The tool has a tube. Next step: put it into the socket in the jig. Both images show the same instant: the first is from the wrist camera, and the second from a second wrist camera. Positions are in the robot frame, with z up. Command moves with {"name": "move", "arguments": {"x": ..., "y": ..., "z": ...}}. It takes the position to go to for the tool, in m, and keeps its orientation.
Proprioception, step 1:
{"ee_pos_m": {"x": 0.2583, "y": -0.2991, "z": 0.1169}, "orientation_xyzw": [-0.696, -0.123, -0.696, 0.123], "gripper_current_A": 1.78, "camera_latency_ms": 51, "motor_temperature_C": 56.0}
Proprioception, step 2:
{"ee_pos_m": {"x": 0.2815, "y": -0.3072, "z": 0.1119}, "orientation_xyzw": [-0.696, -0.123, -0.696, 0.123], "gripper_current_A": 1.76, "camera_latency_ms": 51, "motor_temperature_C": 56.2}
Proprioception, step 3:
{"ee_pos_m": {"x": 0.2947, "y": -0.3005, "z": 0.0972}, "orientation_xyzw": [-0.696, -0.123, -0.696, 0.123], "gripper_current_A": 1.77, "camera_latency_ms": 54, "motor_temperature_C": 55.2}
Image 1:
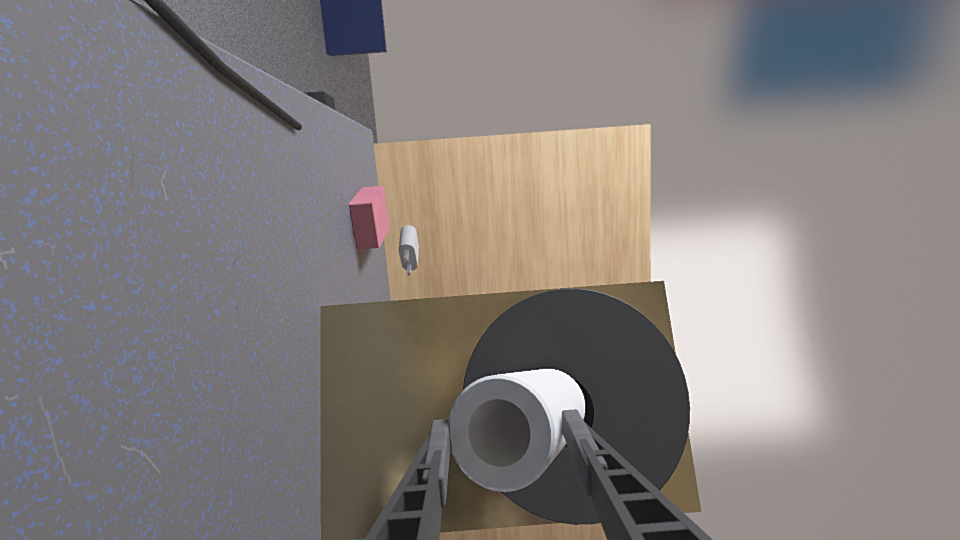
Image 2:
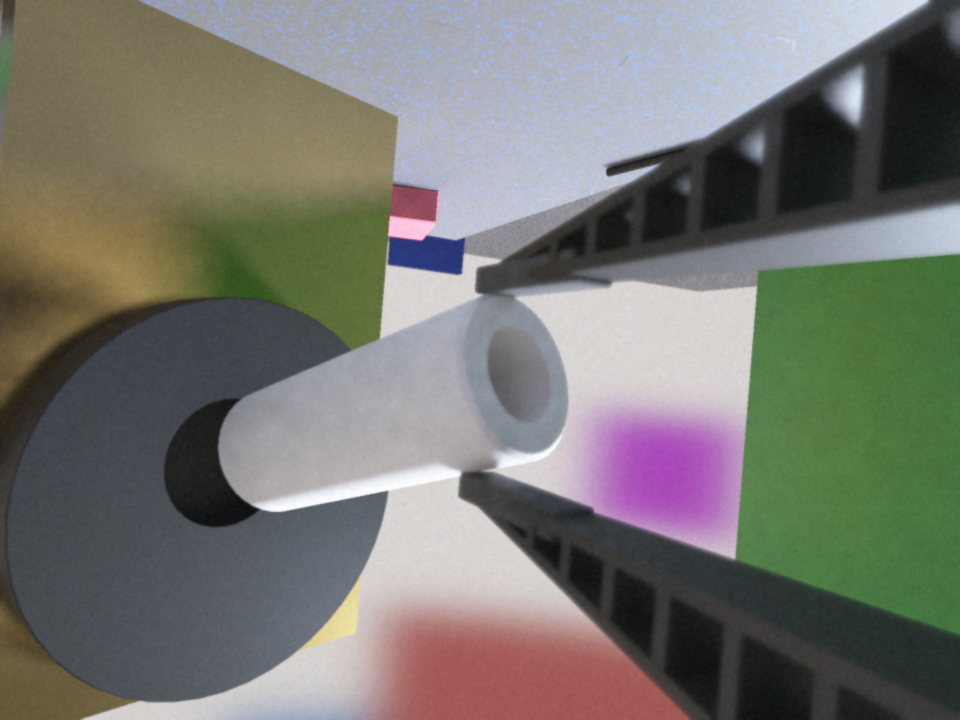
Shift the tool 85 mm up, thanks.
{"name": "move", "arguments": {"x": 0.2947, "y": -0.3005, "z": 0.1822}}
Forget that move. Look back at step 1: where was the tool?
{"x": 0.2583, "y": -0.2991, "z": 0.1169}
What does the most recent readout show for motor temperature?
55.2 C
